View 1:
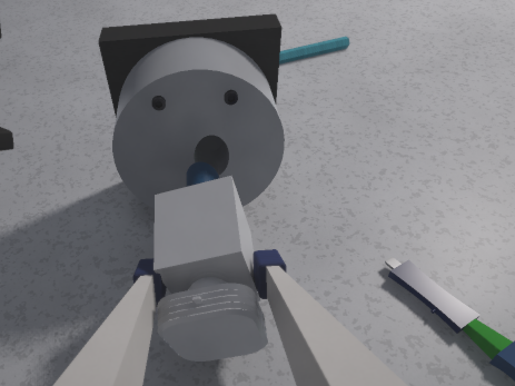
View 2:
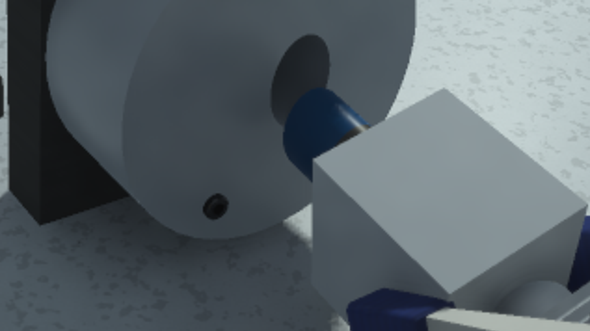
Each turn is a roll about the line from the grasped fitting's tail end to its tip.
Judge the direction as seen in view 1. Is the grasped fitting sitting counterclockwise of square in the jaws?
Yes
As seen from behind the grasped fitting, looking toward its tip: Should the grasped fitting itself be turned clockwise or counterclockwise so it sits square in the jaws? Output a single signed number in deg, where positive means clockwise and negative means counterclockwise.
+14
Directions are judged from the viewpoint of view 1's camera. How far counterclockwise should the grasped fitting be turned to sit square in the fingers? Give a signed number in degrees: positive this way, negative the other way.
-14
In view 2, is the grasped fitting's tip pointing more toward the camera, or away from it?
Away
